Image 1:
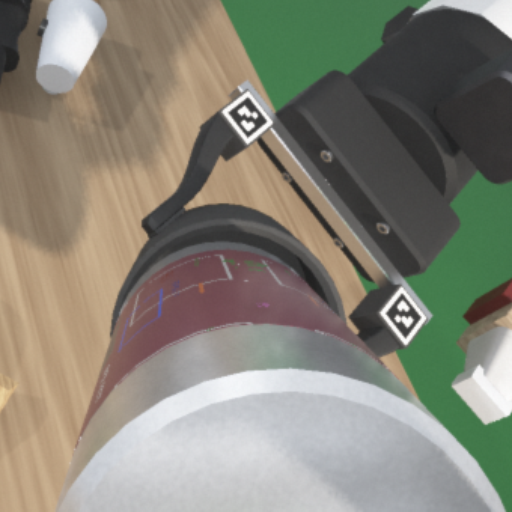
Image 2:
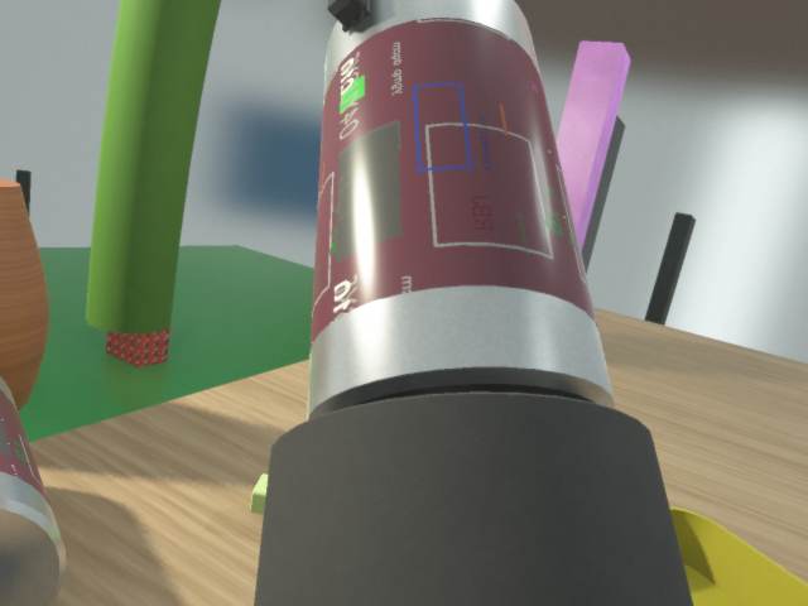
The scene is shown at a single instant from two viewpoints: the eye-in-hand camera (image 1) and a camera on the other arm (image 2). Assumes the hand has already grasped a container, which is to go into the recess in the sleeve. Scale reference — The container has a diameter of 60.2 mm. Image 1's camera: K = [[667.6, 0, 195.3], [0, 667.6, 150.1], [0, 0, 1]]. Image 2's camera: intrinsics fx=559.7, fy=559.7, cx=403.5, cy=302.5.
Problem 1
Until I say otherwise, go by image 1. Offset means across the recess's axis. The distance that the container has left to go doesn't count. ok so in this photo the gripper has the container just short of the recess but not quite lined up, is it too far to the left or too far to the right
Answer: too far to the left
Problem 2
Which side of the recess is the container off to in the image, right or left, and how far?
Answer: Left, 3 mm
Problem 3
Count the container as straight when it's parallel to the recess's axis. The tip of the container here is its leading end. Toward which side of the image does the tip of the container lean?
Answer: Left
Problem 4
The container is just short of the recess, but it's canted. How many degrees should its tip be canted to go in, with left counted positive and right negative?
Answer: -2°
